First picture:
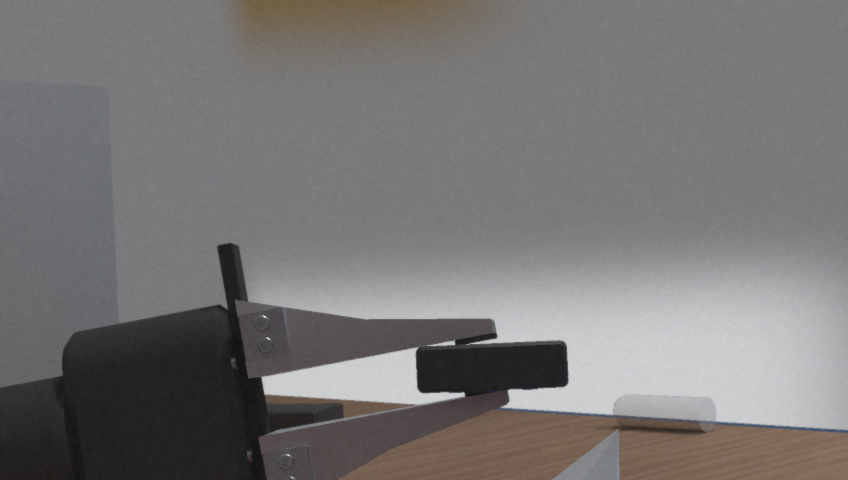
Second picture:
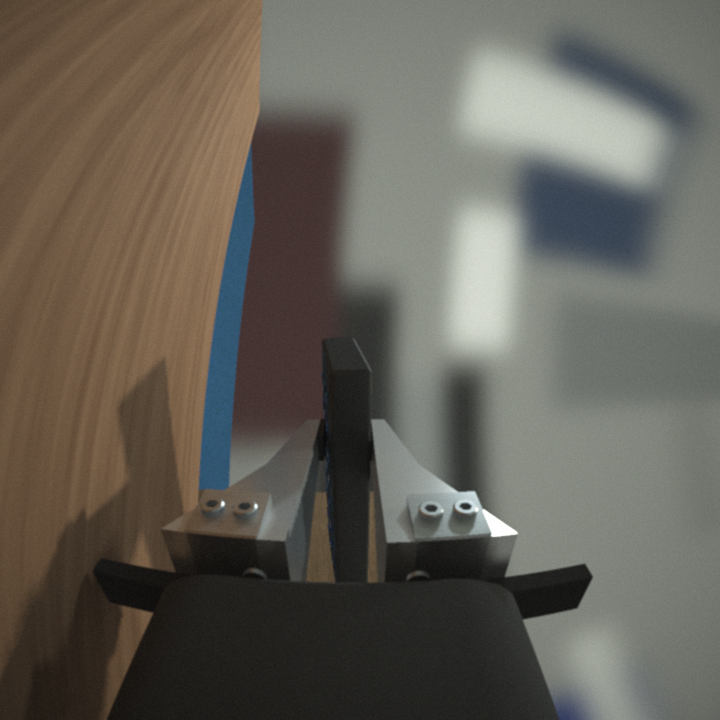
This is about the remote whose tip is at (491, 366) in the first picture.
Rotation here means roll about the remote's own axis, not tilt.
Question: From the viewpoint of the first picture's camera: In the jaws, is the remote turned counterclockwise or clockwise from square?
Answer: clockwise
